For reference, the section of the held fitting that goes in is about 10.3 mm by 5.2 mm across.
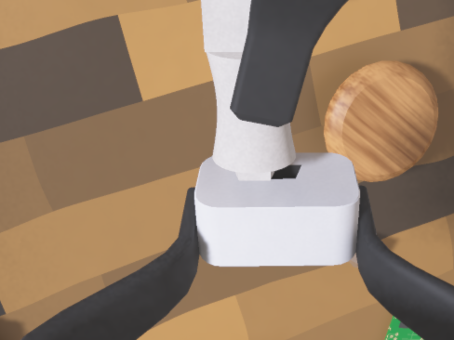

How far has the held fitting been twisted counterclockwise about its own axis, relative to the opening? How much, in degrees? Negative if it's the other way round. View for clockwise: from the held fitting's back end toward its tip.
0
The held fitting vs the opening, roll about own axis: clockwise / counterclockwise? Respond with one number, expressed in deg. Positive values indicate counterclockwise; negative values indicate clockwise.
0
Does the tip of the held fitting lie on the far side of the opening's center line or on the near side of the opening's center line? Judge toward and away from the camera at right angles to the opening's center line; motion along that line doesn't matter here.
Near side
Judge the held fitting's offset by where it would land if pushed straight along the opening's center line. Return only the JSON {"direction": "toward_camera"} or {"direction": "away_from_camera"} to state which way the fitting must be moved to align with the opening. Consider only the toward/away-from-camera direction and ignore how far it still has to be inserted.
{"direction": "away_from_camera"}
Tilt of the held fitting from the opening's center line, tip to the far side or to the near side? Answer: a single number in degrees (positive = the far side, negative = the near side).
0
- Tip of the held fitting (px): (254, 174)
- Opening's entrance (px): (278, 171)
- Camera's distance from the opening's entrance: 13.2 cm
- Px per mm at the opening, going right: 4.2
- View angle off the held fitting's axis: 57 degrees
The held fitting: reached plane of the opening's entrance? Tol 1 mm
Yes
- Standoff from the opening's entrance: 0 mm
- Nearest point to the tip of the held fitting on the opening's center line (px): (278, 170)
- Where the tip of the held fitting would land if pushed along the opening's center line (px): (254, 176)
